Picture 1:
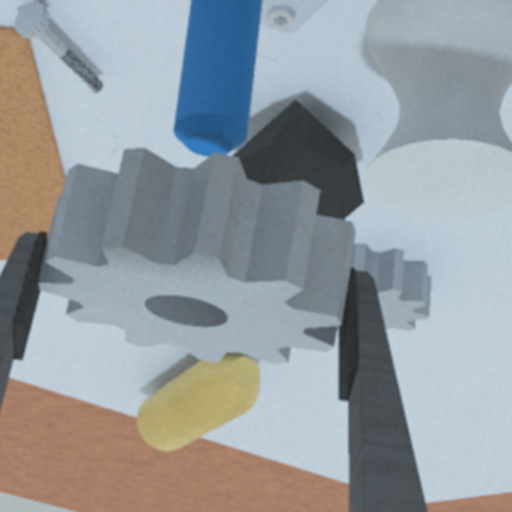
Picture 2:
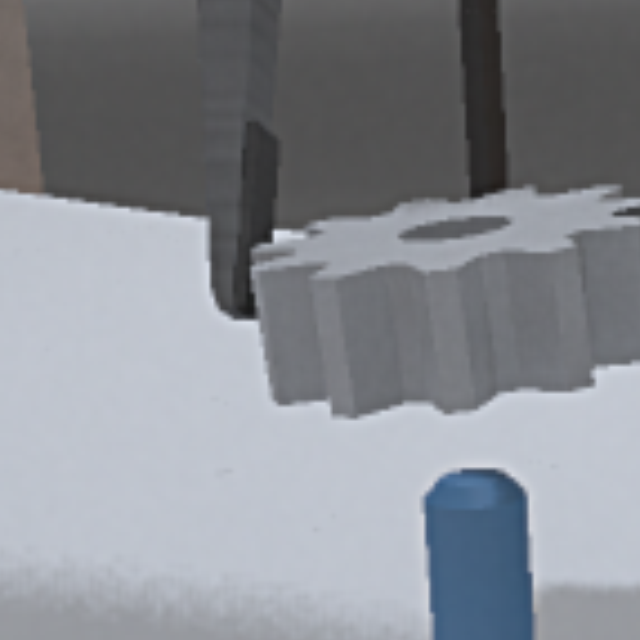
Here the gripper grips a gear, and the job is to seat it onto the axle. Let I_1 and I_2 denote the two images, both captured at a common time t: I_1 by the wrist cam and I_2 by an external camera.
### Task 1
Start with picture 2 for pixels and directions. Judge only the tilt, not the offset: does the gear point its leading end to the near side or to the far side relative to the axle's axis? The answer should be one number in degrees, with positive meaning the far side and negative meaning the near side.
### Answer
+1
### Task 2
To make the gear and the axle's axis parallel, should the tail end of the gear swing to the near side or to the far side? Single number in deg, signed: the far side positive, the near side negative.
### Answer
+1
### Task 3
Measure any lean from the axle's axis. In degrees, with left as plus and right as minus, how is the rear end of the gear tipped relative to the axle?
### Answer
+5°
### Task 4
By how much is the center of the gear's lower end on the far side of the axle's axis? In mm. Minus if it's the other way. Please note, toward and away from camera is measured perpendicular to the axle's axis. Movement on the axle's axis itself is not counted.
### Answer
-0.1
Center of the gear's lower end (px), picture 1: [204, 222]
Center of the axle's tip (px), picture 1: [208, 144]
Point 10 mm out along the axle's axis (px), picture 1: [200, 214]
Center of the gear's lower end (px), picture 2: [473, 359]
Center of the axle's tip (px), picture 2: [473, 476]
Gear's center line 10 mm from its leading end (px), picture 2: [458, 251]
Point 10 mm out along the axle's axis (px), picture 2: [467, 370]
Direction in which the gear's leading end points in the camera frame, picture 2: [0.12, 0.96, 0.27]
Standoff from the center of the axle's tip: 11.0 mm
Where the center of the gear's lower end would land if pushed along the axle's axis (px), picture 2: [480, 476]
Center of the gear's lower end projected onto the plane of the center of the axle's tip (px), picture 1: [213, 145]
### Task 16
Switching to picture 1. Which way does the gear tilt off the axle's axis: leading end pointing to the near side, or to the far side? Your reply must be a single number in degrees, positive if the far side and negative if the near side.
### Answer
-2
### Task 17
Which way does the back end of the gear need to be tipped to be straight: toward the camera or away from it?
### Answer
The back end needs to be tipped toward the camera.
